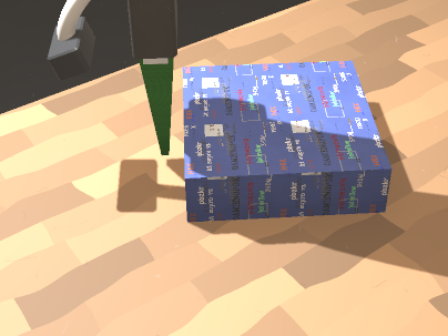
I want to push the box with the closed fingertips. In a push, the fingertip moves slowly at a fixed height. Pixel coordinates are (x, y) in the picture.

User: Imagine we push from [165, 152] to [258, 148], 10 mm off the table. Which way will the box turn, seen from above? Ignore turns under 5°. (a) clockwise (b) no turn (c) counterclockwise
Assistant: b

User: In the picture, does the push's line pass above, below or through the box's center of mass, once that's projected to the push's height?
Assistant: Through it

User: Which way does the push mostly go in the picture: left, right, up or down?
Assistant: right
